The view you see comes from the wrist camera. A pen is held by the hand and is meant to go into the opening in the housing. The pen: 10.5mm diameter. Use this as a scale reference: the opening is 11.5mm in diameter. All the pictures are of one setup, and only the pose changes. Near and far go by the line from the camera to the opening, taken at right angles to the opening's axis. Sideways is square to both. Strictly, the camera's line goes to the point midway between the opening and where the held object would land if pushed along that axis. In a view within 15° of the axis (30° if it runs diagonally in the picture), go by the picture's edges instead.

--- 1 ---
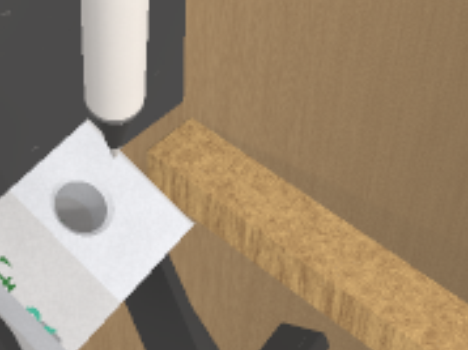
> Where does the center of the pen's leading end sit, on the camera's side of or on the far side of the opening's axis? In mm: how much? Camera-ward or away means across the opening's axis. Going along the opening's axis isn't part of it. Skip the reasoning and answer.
far side, 1.0 mm
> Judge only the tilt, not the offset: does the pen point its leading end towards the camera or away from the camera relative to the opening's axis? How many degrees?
away, 13°
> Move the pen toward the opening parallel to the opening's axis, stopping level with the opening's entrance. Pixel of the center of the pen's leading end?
[80, 196]

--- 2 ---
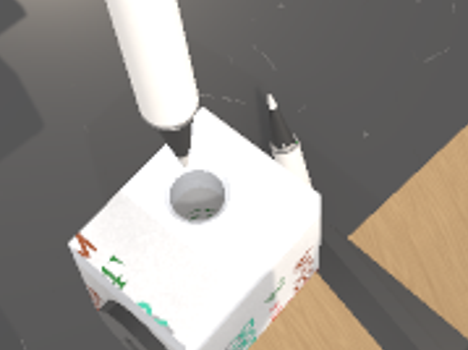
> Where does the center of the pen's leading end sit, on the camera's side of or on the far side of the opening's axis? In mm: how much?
camera's side, 1.6 mm
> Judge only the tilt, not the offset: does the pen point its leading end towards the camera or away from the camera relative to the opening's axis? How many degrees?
towards, 2°
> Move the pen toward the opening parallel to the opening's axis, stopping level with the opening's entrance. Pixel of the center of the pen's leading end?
[192, 201]

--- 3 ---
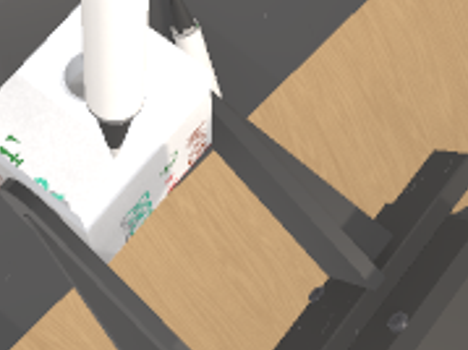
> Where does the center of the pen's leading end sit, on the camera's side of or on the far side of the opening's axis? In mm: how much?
camera's side, 23.0 mm
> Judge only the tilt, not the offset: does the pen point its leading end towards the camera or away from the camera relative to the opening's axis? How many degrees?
towards, 4°
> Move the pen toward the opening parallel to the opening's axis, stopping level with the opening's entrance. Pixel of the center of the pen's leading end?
[118, 171]

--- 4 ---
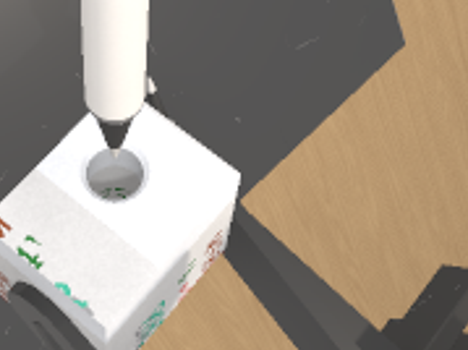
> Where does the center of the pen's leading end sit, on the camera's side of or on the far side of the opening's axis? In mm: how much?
0.0 mm
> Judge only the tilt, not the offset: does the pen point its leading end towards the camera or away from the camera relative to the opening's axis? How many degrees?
0°
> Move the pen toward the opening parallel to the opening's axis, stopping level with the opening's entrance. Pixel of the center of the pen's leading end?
[114, 170]

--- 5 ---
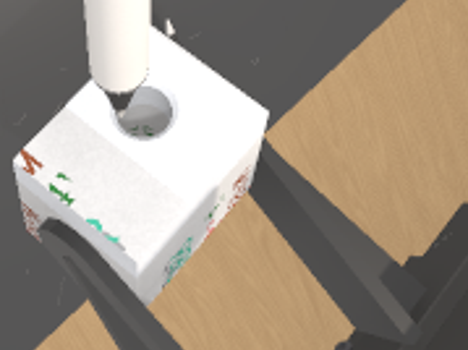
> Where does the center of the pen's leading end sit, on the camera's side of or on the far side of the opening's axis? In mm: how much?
camera's side, 2.7 mm
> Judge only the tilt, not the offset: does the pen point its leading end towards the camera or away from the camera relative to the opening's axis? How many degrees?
away, 4°
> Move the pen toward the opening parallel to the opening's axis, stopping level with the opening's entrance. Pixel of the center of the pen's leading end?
[120, 120]

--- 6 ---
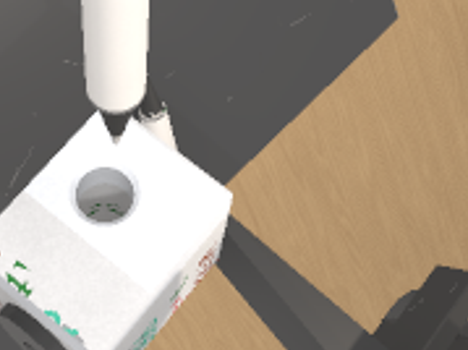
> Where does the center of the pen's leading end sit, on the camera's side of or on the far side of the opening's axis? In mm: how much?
far side, 8.5 mm
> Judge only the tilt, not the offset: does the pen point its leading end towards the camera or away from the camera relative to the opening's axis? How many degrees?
towards, 1°
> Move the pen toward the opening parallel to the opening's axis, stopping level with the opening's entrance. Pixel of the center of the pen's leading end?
[116, 151]

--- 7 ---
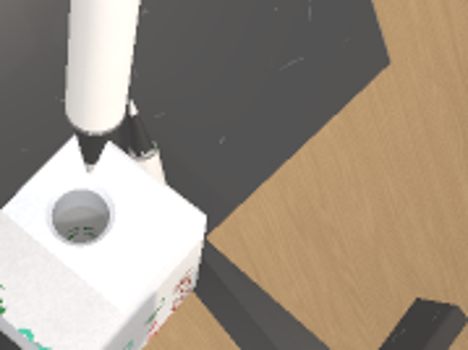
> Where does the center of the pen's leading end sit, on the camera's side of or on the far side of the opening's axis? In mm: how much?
far side, 3.7 mm
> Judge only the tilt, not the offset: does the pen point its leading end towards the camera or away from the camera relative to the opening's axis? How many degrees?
towards, 3°
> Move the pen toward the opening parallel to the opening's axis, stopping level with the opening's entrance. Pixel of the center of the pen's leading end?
[90, 194]

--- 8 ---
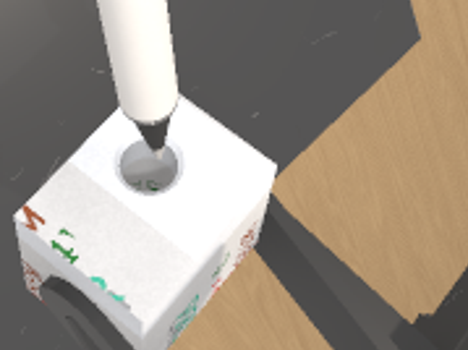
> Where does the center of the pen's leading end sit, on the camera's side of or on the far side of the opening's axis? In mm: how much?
far side, 0.1 mm
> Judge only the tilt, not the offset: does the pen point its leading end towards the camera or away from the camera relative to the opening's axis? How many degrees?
0°
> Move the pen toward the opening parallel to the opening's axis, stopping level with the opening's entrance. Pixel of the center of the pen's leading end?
[158, 162]
